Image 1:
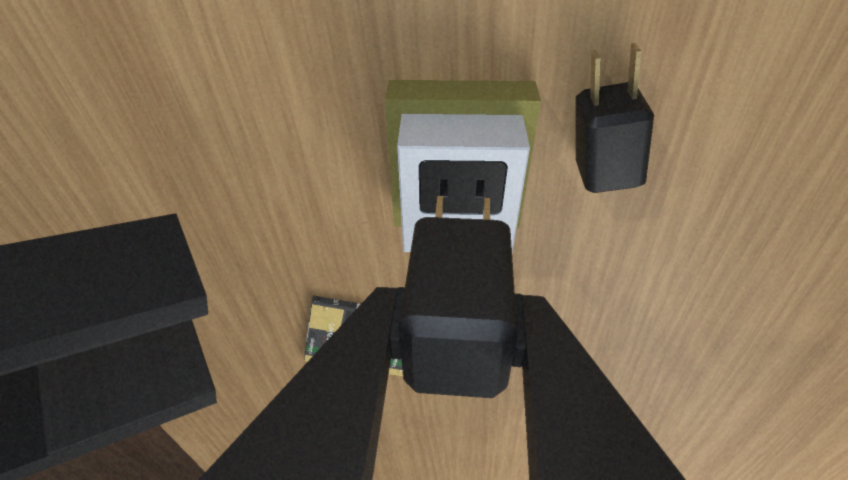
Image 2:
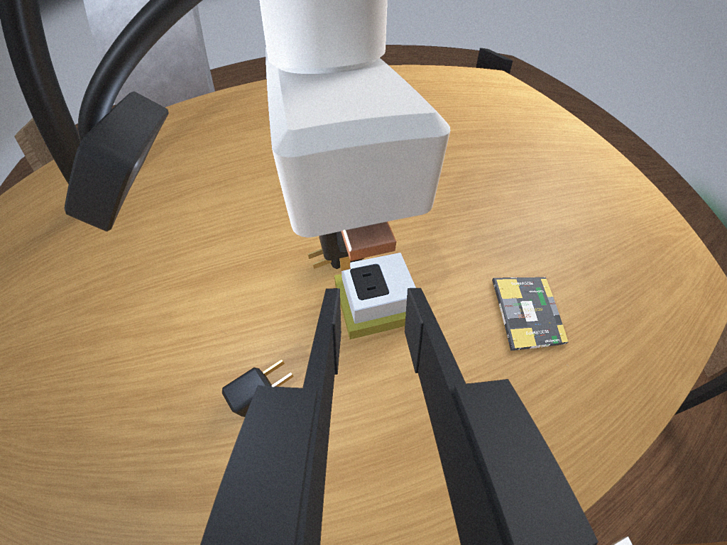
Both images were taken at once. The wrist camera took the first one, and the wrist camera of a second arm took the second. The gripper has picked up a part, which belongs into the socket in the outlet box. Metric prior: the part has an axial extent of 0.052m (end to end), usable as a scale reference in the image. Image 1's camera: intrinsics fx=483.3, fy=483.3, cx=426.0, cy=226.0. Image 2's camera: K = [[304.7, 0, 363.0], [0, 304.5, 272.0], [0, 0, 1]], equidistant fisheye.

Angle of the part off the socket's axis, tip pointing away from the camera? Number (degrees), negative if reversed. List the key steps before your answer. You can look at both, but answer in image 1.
Tip at (463, 205)
50 mm back along its center line: (456, 361)
If it were straight, that would be at (468, 366)
The difference has a component of 4.3 px nearer to the camera
At about 2.69 px/mm, that's 4.3 / 2.69 = 1.6 mm
Its rear end leans asin(1.6 / 50) = 2° that way, so its tip points further from the camera
Answer: +2
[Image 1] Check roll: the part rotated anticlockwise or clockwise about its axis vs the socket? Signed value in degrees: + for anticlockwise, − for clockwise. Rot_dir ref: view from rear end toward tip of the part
+1
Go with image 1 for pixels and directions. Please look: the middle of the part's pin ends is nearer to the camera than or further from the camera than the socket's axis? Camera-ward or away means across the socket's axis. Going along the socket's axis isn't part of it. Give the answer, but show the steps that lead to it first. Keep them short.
Image 1: tip at (463, 205), socket at (461, 188)
Image 2: tip at (343, 261), socket at (369, 281)
Let g be the gap along the axis, d the offset away from image 1's camera, and s the offset to the right in image 1
s ≈ 0.3 mm
In image 1 it looks 4.4 mm out along the axis: 0.62 g + 0.78 d = 4.4
In image 2 it looks -18.0 mm across the axis (right is positive): 0.92 d - 0.39 s = -18.0
Solving: g = 31.6 mm, d = -19.4 mm
Answer: nearer
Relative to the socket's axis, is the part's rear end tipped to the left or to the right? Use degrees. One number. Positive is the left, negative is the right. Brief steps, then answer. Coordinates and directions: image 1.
Tip at (463, 205)
50 mm back along its center line: (456, 361)
If it were straight, that would be at (468, 366)
The difference has a component of 12.7 px to the left
At about 5.0 px/mm, that's 12.7 / 5.0 = 2.5 mm
Its rear end leans asin(2.5 / 50) = 3° that way, so its tip points to the right
Answer: +3
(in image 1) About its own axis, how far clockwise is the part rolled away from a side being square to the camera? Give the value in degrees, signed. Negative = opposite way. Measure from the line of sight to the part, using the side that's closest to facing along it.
0
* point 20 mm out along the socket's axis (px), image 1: (463, 227)
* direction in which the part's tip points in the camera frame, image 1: [0.09, -0.66, 0.75]
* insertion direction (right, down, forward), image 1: [0.03, -0.68, 0.73]
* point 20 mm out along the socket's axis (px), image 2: (370, 265)
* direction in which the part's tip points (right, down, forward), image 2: [-0.01, 0.54, 0.84]
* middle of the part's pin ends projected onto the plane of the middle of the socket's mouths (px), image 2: (344, 287)
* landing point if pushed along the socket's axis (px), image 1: (460, 142)
